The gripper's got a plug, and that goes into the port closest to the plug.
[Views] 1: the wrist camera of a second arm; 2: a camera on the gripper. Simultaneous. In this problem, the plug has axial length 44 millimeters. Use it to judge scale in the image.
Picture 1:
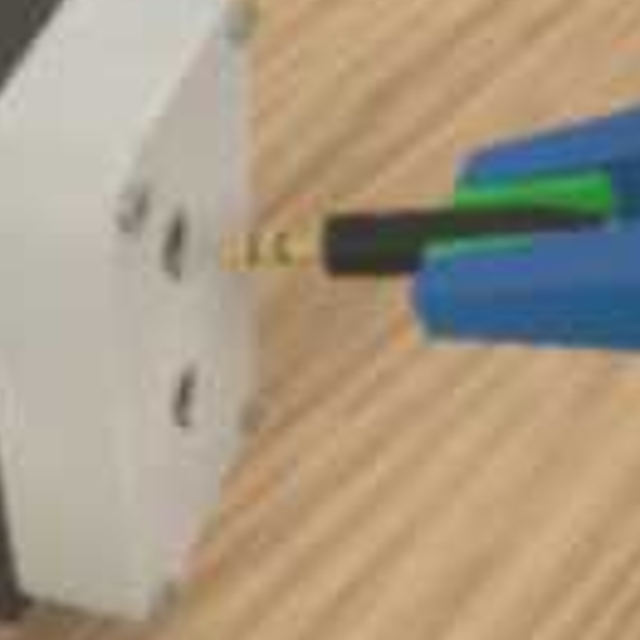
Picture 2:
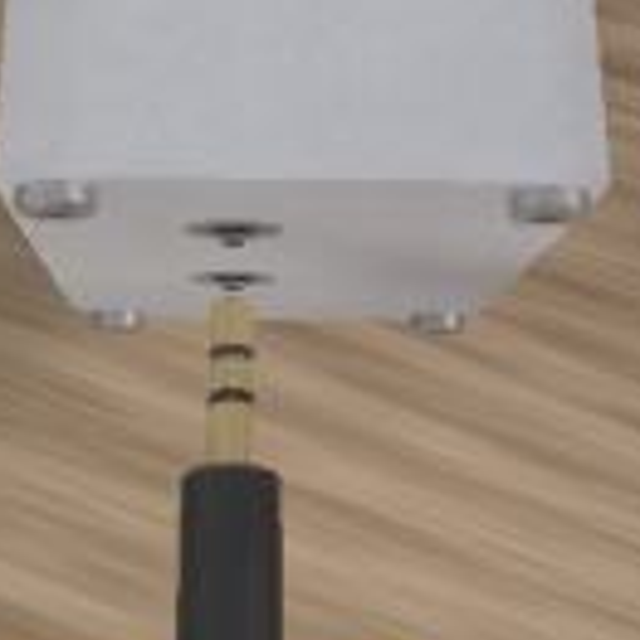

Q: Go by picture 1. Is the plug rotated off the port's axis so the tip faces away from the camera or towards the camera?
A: away
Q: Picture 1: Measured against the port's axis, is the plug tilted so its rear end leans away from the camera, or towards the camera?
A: towards
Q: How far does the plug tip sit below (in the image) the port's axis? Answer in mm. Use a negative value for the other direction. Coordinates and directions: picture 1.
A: 0.0
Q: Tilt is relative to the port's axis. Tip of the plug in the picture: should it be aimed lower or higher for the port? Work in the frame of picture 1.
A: higher
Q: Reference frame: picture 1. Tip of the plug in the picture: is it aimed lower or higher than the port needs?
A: lower
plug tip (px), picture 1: [221, 251]
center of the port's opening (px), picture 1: [174, 241]
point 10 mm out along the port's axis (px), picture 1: [256, 258]
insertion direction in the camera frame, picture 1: [-0.94, -0.23, 0.24]
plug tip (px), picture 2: [232, 302]
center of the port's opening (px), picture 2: [233, 230]
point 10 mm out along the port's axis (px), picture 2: [231, 357]
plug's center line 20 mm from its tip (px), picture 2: [230, 567]
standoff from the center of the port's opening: 5.7 mm
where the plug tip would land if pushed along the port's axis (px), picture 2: [233, 230]
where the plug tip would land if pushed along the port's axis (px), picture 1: [174, 241]
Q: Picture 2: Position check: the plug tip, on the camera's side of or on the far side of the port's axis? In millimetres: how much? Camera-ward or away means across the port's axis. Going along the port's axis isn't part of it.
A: far side, 0.1 mm
